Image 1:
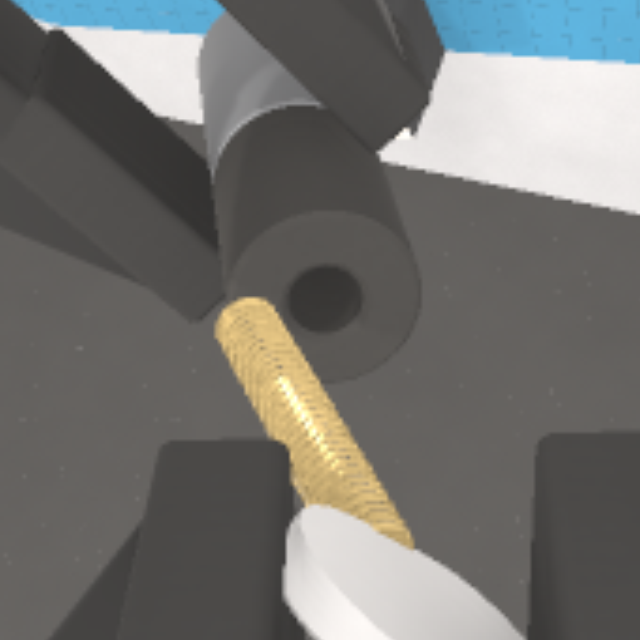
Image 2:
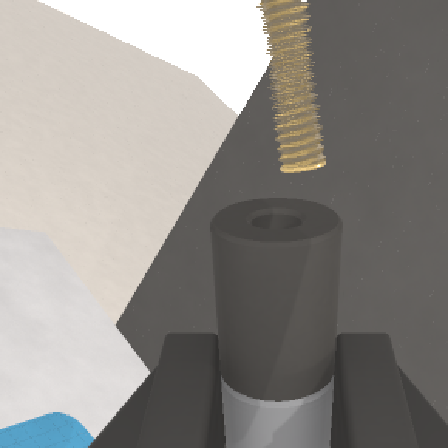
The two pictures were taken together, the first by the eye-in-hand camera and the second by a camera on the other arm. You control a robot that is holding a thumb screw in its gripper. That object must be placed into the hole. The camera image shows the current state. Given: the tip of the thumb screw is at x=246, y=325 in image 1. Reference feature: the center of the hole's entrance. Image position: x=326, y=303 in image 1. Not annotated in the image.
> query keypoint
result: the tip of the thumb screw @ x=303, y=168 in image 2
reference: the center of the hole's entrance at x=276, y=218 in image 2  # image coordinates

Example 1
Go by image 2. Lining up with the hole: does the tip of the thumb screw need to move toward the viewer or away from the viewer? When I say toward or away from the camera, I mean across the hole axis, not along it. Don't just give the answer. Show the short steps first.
Image 2: tip at x=303, y=168, hole at x=276, y=218
Image 1: tip at x=246, y=325, hole at x=326, y=303
Let g be the gap along the axis, d the offset away from image 2's camera, and s the offset to the right in image 2
s ≈ 2.4 mm
In image 2 it looks 4.0 mm out along the axis: 0.94 g + 0.34 d - 0.01 s = 4.0
In image 1 it looks 0.2 mm out along the axis: 0.5 g + 0.73 d + 0.46 s = 0.2
Solving: g = 6.3 mm, d = -5.5 mm
Final answer: Away
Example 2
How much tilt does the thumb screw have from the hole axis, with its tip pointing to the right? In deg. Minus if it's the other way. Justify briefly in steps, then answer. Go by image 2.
Tip at x=303, y=168
10 mm back along its center line: x=286, y=31
If it were straight, that would be at x=306, y=30
The difference has a component of 19.8 px to the left
At about 13.38 px/mm, that's 19.8 / 13.38 = 1.5 mm
Its back end leans asin(1.5 / 10) = 9° that way, so its tip points to the right
Final answer: +9
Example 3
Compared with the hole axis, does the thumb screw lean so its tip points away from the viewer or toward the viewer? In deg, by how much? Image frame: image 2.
Toward, 8 degrees
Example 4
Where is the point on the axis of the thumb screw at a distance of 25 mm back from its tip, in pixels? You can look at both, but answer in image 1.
x=389, y=578
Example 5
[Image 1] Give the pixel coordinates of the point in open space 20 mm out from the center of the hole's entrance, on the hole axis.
x=368, y=484
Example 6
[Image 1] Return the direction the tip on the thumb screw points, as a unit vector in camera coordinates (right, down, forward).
[-0.36, -0.59, 0.73]
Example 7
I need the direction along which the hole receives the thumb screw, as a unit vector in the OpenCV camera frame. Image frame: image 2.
[0.01, 0.83, 0.56]
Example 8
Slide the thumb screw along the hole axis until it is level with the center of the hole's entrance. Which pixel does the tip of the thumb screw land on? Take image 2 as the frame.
x=302, y=239
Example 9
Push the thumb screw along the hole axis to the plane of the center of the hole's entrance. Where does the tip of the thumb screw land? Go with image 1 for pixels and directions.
x=239, y=275
